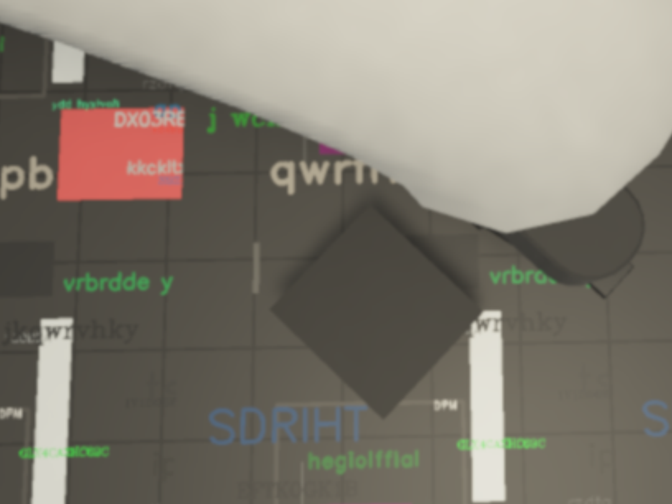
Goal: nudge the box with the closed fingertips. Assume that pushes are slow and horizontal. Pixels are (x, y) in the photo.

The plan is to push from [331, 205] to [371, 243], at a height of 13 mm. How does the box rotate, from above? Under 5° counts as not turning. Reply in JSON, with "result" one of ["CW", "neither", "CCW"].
{"result": "CW"}
